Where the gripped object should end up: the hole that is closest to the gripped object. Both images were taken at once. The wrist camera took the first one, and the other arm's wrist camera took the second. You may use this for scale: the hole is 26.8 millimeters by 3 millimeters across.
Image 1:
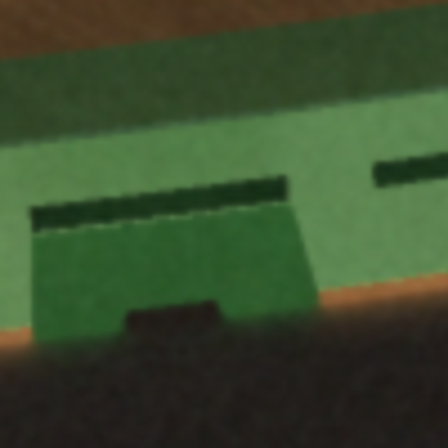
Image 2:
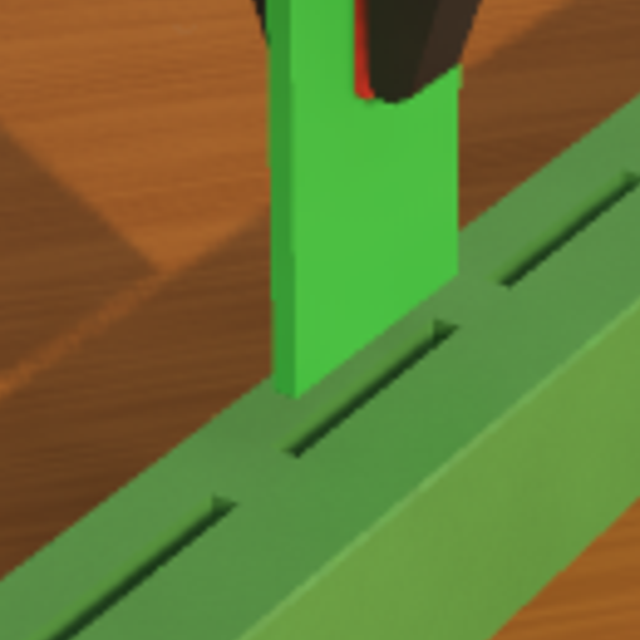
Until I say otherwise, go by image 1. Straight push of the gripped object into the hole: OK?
Yes. It's lined up and straight, so push it straight in.
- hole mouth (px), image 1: [159, 204]
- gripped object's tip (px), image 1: [162, 229]
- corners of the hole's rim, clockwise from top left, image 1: [28, 206], [287, 174], [289, 200], [32, 232]
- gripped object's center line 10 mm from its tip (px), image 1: [169, 278]
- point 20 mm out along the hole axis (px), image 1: [173, 301]
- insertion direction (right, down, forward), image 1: [-0.03, -0.27, 0.96]
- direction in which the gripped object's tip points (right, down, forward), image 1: [-0.03, -0.27, 0.96]
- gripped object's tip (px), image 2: [367, 332]
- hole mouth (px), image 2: [368, 385]
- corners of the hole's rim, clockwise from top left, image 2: [269, 447], [433, 318], [461, 327], [298, 457]
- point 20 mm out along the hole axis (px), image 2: [367, 191]
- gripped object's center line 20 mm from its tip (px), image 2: [367, 133]
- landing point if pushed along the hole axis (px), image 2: [367, 385]
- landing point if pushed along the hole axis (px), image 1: [159, 204]
